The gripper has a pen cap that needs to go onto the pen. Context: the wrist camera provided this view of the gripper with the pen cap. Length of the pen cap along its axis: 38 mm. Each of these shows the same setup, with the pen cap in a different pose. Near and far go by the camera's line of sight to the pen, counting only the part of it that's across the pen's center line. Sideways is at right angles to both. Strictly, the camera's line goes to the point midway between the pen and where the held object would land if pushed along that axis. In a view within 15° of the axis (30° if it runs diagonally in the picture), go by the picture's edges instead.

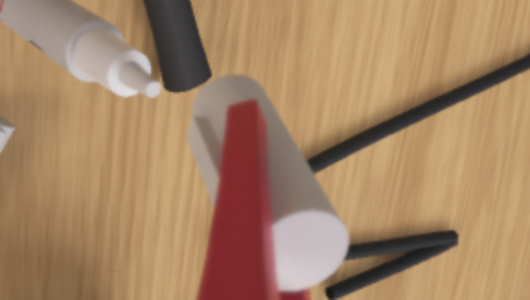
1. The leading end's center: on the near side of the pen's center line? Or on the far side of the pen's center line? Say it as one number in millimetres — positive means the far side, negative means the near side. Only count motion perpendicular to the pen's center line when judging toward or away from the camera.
1.7
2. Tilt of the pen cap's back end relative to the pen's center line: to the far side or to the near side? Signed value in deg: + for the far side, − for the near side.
-11
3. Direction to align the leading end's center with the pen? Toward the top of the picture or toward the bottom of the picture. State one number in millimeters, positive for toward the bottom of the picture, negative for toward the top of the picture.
4.3
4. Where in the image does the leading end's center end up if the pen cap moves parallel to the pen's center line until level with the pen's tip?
(172, 73)

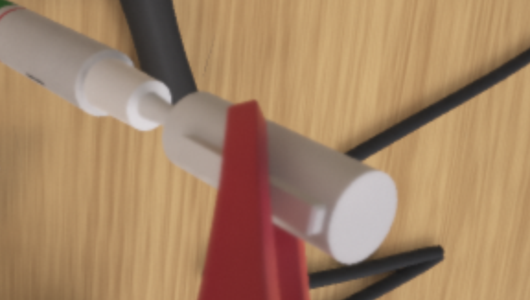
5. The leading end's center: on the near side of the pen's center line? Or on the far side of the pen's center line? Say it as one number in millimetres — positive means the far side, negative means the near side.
0.0
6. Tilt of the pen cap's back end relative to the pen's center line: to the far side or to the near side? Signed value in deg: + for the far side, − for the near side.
0
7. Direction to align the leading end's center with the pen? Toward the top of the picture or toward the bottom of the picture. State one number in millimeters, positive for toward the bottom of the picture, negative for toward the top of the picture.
0.0
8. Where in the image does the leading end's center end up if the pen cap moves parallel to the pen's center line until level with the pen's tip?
(180, 122)

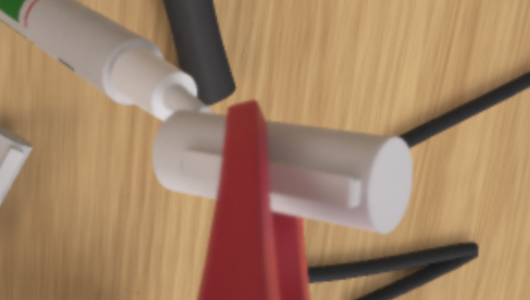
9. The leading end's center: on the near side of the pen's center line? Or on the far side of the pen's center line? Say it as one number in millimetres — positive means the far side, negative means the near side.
-3.1
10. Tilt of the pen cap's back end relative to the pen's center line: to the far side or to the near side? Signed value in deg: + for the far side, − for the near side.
8
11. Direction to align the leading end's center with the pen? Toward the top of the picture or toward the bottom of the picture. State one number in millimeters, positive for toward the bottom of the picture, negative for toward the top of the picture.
-6.9
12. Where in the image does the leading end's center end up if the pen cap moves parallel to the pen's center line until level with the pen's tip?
(168, 142)

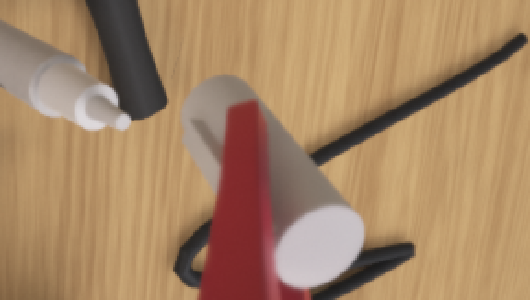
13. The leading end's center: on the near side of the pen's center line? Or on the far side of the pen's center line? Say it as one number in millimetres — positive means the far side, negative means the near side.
0.8
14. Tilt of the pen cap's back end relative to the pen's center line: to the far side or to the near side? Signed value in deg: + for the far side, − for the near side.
-9
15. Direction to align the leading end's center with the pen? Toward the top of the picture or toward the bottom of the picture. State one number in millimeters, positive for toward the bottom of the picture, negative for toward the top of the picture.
9.6
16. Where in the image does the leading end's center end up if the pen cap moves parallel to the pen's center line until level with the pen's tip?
(151, 77)

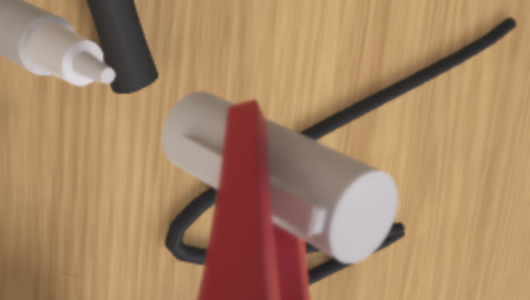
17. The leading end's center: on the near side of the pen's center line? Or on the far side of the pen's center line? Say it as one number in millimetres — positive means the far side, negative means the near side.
-0.7
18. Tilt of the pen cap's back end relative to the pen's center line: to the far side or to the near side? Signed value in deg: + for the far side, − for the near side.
0
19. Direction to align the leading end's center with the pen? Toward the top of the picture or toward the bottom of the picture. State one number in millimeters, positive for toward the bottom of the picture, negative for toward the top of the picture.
-1.4
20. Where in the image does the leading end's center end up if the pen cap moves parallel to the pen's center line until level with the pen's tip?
(101, 81)

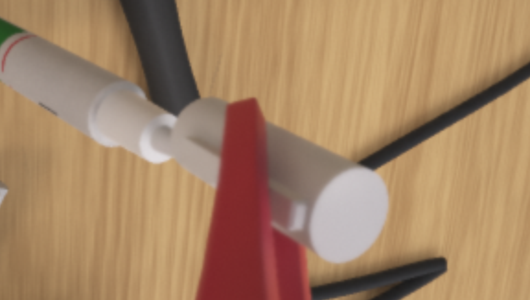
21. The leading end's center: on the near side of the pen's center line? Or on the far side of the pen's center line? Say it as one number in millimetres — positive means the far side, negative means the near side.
-2.2
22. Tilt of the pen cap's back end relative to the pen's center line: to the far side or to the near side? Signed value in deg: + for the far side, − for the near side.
-8
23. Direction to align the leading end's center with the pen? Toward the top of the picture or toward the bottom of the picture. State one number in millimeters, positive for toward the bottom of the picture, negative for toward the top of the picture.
4.1
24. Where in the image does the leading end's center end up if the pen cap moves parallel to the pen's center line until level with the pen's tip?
(196, 130)

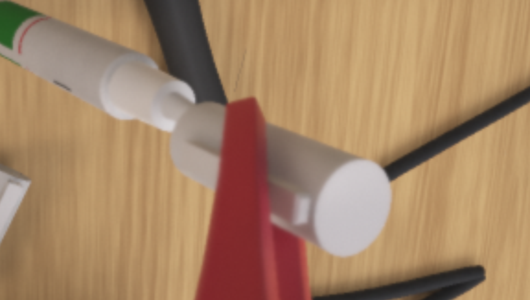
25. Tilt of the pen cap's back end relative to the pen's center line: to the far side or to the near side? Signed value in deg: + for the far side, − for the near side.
-5
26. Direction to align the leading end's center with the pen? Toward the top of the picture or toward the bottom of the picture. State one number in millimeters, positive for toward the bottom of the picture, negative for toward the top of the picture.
-3.0
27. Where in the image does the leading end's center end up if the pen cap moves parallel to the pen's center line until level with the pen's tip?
(200, 138)

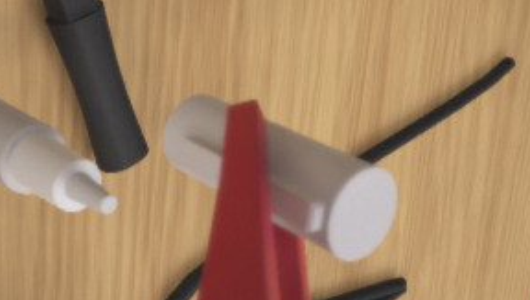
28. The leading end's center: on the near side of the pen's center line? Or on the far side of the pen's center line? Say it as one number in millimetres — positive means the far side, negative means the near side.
6.0
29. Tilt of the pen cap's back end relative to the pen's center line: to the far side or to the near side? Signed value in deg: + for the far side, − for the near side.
-3
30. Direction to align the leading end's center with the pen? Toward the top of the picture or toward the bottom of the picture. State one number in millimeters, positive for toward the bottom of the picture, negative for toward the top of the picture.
16.7
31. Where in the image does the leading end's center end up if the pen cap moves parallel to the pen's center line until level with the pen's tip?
(182, 126)
